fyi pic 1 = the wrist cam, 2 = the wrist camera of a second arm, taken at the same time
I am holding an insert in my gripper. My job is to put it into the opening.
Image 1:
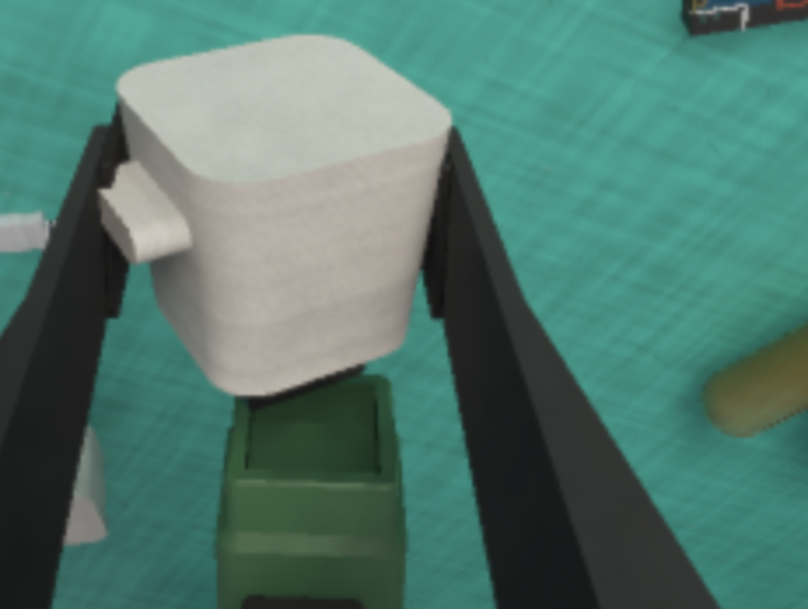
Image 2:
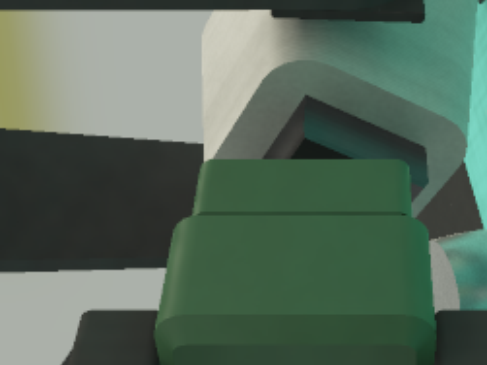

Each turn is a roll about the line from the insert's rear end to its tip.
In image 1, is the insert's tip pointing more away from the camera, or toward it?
away

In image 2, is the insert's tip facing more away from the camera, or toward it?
toward

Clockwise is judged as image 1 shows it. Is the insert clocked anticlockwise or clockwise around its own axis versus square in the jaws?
anticlockwise

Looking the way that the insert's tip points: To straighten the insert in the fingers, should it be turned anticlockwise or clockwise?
clockwise

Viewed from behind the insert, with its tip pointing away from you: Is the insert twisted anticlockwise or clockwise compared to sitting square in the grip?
anticlockwise

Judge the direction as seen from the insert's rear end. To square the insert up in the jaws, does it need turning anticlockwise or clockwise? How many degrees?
27.3 degrees clockwise
